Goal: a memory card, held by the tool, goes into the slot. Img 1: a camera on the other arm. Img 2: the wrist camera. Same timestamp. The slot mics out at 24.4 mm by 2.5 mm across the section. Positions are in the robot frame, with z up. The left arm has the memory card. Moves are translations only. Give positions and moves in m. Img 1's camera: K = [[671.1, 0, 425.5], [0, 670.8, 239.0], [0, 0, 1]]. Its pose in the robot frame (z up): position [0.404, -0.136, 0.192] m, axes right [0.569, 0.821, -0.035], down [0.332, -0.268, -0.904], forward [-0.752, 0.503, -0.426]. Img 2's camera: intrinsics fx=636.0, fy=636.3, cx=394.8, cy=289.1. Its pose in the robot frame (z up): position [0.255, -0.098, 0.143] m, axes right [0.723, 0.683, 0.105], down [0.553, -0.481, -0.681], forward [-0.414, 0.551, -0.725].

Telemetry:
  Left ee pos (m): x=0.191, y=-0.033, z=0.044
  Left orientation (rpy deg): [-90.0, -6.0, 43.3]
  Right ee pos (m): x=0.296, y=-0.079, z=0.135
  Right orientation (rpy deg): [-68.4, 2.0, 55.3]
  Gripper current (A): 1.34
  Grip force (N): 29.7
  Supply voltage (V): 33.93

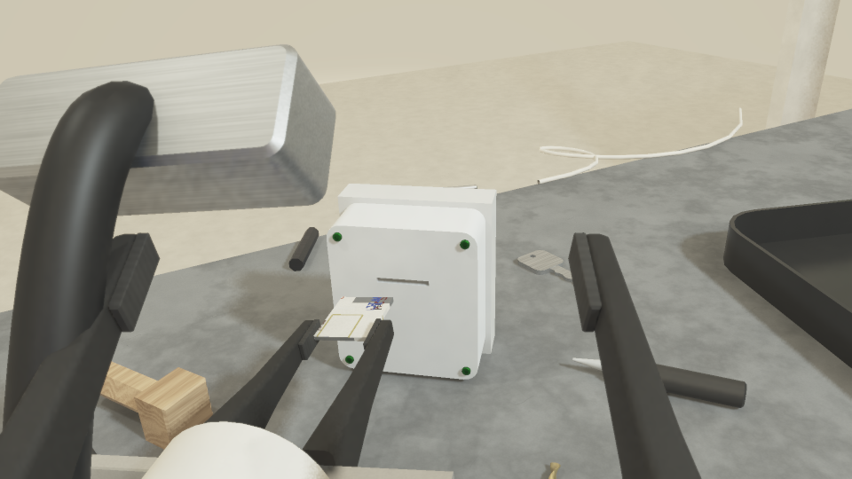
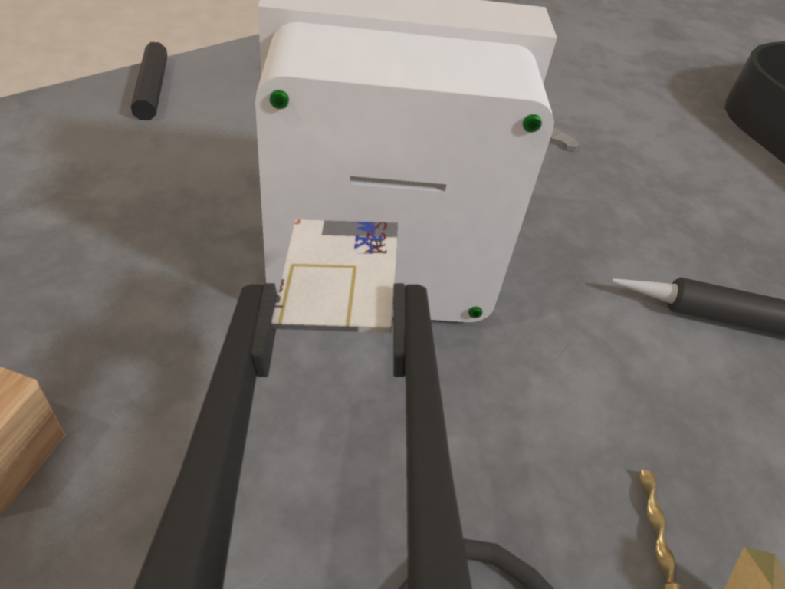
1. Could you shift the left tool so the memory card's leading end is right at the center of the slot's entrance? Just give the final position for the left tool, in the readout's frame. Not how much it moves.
x=0.189, y=-0.013, z=0.045
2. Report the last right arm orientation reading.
[-68.4, 2.0, 55.3]
